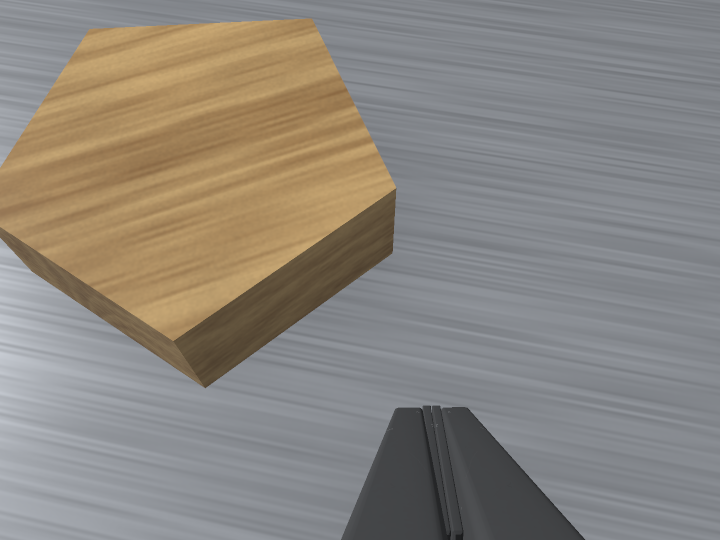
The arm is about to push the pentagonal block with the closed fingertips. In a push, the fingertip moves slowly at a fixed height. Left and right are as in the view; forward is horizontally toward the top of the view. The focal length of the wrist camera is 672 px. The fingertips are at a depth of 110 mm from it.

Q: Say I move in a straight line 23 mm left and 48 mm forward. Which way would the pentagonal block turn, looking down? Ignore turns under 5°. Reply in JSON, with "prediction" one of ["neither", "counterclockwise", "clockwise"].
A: {"prediction": "counterclockwise"}

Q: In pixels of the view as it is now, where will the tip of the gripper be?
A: (303, 203)

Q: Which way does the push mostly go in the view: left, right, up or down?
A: up

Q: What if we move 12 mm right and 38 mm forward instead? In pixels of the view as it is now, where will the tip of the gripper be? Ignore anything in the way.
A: (485, 246)

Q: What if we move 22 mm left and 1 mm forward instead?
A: (294, 436)

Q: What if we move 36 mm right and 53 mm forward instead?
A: (596, 178)
